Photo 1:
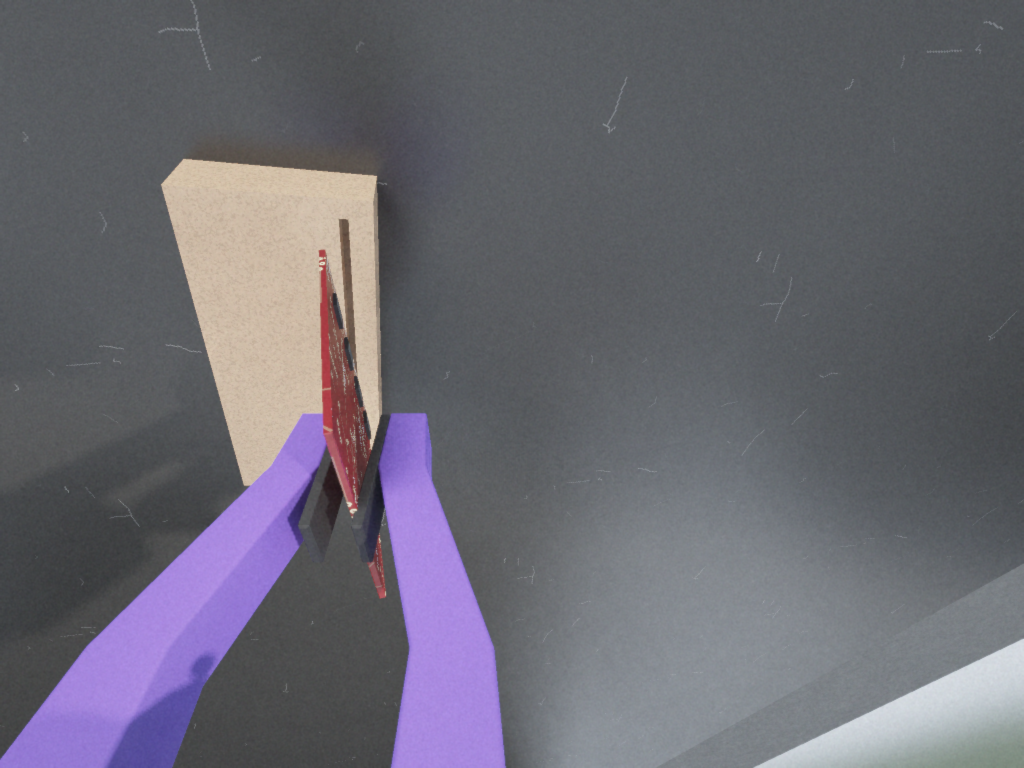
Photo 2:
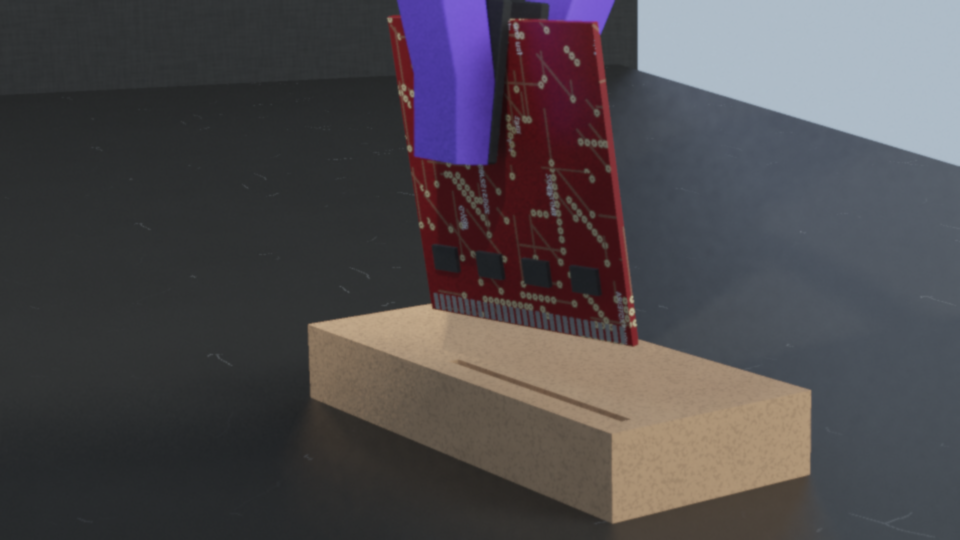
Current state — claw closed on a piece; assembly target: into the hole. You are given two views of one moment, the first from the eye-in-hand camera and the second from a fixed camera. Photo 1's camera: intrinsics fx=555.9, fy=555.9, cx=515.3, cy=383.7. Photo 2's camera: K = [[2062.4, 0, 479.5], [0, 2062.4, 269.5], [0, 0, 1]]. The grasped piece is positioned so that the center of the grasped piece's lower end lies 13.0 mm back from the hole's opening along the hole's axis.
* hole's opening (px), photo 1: x=349, y=313
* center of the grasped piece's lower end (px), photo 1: x=346, y=342
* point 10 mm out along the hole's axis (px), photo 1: x=346, y=333
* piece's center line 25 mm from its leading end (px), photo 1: x=350, y=401
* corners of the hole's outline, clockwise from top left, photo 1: x=338, y=218, x=348, y=219, x=358, y=388, x=350, y=388
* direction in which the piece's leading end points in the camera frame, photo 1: [-0.26, -0.66, 0.70]
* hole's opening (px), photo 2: x=534, y=388
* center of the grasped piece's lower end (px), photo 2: x=530, y=326
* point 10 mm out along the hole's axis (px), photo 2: x=534, y=341
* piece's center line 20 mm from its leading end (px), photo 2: x=517, y=233
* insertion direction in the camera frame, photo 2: [0.02, 0.98, 0.20]
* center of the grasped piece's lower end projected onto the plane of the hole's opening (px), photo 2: x=531, y=387
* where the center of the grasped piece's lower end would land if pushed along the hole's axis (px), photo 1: x=350, y=317
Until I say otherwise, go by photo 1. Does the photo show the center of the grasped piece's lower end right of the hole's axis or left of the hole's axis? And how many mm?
0.3 mm right
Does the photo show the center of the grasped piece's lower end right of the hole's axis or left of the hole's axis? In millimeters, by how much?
0.3 mm right
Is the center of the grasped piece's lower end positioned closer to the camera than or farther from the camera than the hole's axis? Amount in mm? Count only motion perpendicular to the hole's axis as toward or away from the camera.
1.2 mm farther
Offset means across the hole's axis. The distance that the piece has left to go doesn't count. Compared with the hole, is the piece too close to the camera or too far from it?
Too far
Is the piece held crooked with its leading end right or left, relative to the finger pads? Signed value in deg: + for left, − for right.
+15
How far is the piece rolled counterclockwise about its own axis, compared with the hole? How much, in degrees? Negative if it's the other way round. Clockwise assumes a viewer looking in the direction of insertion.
+8
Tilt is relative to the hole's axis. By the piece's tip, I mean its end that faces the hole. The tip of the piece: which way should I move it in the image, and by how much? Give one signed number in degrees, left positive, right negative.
-8°
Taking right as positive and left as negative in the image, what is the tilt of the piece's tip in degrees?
-8°
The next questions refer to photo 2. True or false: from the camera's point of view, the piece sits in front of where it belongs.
False
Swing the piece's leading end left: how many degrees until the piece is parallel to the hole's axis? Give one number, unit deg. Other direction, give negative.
+7
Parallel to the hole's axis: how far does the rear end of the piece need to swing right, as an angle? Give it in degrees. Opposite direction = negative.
+7
